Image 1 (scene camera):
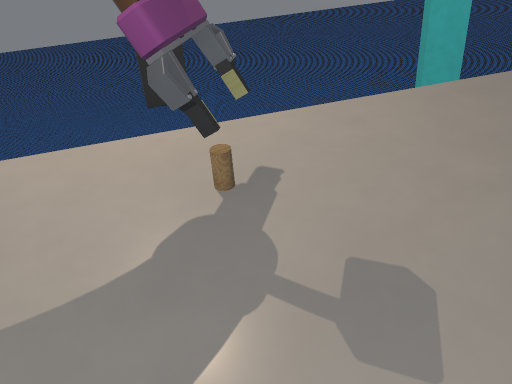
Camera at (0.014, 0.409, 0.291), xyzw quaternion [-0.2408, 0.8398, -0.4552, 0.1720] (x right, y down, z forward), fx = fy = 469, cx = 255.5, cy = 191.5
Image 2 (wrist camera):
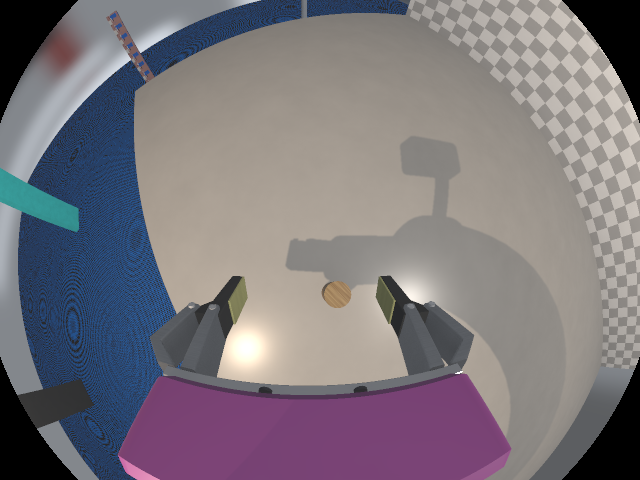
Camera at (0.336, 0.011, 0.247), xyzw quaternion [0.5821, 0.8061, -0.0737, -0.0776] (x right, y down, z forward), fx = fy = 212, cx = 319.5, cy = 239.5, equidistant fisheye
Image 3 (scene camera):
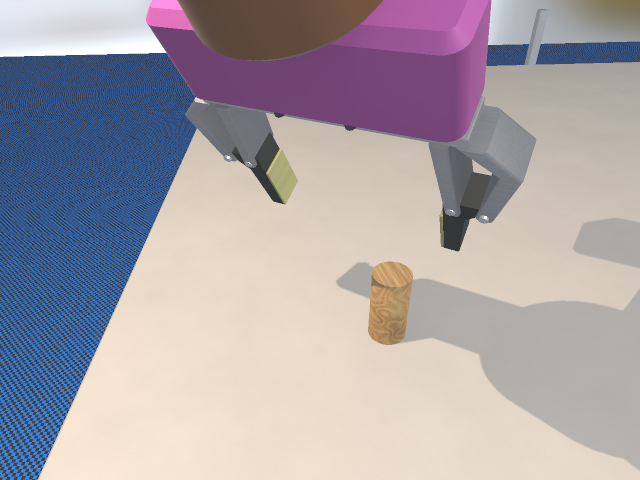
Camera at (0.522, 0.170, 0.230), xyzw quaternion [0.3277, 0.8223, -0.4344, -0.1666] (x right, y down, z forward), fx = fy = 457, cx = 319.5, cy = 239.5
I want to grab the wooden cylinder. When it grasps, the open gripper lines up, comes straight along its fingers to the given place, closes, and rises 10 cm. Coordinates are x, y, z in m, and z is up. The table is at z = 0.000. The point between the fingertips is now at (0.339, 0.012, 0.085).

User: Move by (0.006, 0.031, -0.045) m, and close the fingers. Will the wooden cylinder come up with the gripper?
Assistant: Yes
